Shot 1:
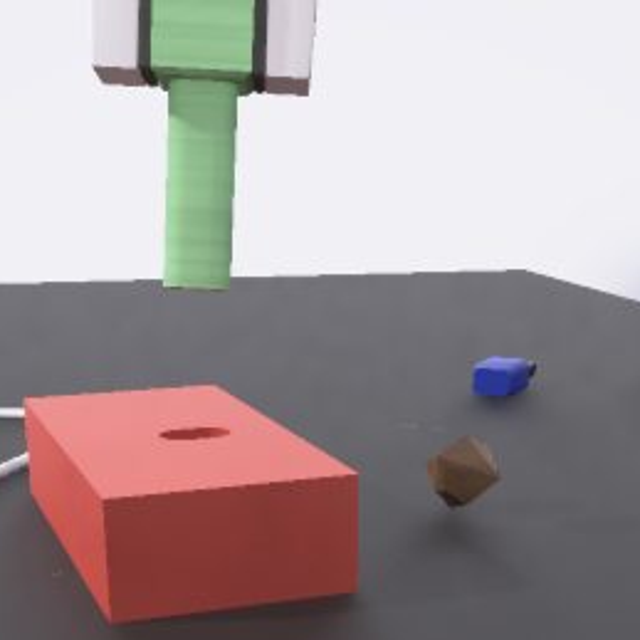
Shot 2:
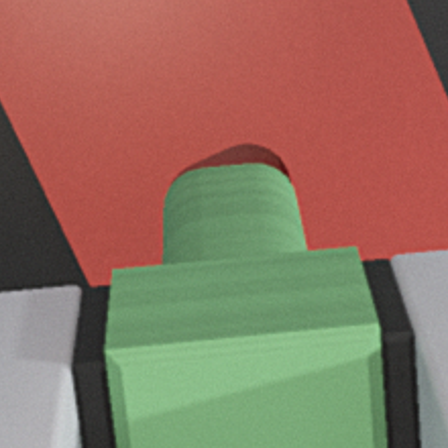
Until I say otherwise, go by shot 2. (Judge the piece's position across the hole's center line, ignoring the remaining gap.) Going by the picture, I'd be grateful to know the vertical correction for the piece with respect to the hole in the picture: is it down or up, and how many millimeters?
Down, 3.6 mm
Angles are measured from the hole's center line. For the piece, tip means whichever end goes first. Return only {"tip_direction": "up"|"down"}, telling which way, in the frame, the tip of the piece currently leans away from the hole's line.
{"tip_direction": "up"}
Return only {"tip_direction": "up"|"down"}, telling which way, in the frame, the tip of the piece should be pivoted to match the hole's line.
{"tip_direction": "down"}
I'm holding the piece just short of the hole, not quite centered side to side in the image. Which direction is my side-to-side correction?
Rightward.
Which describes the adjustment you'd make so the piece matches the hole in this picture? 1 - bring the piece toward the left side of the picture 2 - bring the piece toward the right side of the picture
2
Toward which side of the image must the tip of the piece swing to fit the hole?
Left
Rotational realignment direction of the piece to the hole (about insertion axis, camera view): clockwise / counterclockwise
counterclockwise
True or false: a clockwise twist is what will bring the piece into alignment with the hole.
False
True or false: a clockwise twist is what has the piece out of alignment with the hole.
True
